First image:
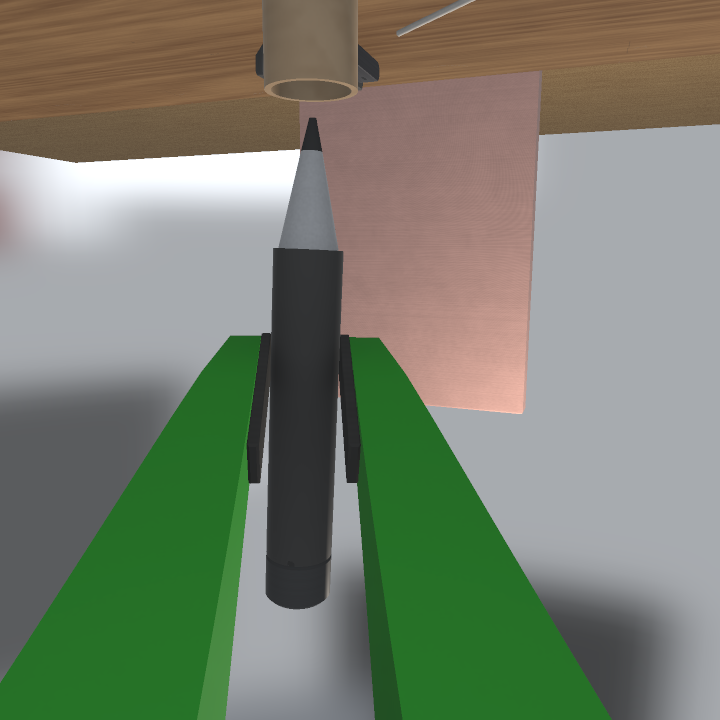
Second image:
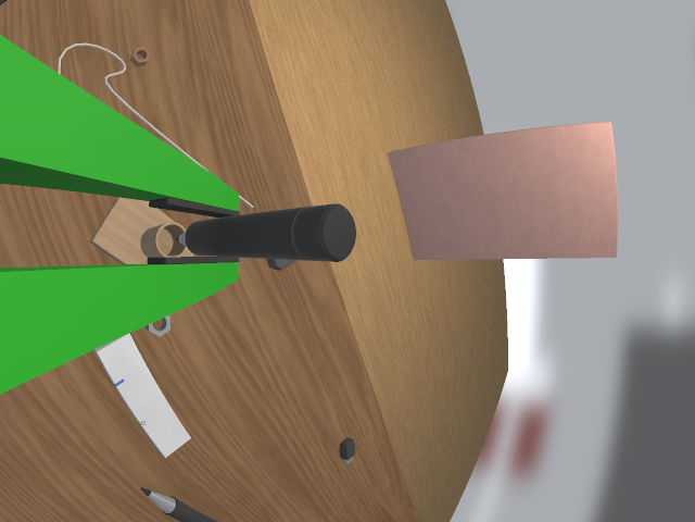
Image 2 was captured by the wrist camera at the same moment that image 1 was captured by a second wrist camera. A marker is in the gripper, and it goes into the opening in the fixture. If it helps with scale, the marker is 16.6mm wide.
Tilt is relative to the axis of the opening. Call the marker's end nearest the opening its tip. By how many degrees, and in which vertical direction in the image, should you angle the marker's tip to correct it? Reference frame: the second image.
2° down
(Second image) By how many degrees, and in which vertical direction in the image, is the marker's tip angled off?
2° up
